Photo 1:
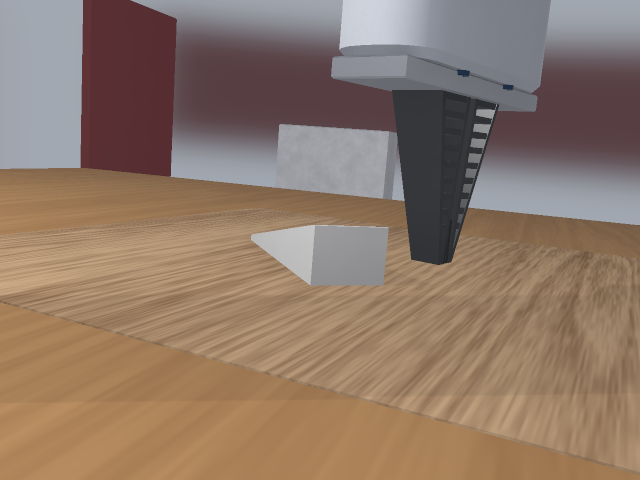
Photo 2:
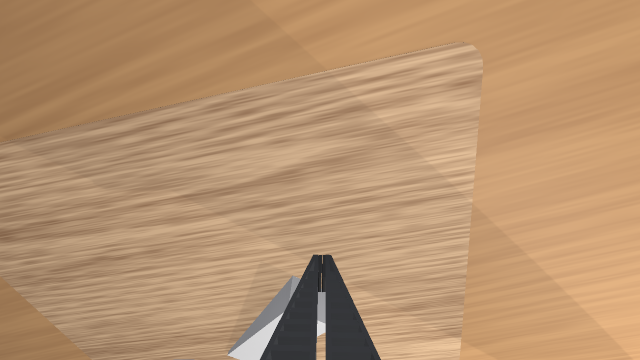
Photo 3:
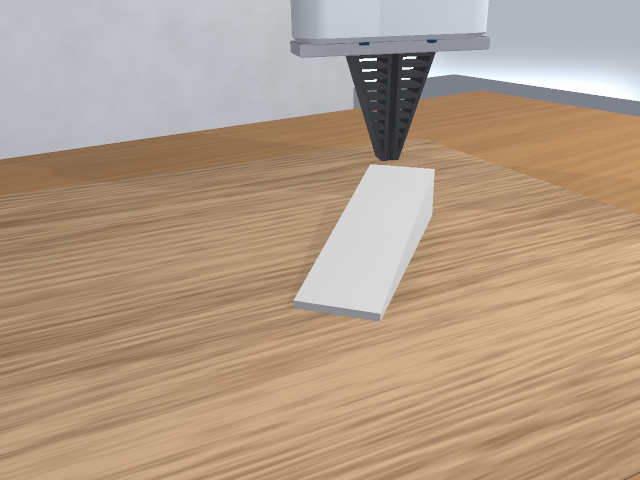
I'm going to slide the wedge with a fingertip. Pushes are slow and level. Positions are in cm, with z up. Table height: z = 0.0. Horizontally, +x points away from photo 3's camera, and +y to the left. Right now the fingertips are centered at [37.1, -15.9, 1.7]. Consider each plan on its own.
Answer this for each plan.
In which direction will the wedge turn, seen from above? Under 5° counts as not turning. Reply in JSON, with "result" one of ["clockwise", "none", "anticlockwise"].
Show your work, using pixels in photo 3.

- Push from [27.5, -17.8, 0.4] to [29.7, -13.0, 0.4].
Center of mass: [382, 225]
Path: [460, 253] to [337, 234]
Looking along the push, its line passes 0.8 cm left of the center of mass.
Pushing on the left turns it clockwise.
Answer: {"result": "clockwise"}

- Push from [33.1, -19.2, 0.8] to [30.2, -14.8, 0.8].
Center of mass: [382, 225]
Path: [464, 197] to [378, 220]
Looking along the push, its line passes 0.5 cm right of the center of mass.
Pushing on the right turns it counterclockwise.
Answer: {"result": "anticlockwise"}

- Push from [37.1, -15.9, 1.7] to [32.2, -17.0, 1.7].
Center of mass: [382, 225]
Path: [386, 158] to [422, 185]
Looking along the push, its line passes 2.6 cm left of the center of mass.
Pushing on the left turns it clockwise.
Answer: {"result": "clockwise"}

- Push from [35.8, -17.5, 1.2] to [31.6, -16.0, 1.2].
Center of mass: [382, 225]
Path: [420, 173] to [402, 200]
Looking along the push, its line passes 0.4 cm left of the center of mass.
That leaves almost no lever to turn it.
Answer: {"result": "none"}

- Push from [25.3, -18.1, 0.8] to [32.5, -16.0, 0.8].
Center of mass: [382, 225]
Path: [483, 268] to [398, 203]
Looking along the push, its line passes 1.8 cm right of the center of mass.
Pushing on the right turns it counterclockwise.
Answer: {"result": "anticlockwise"}
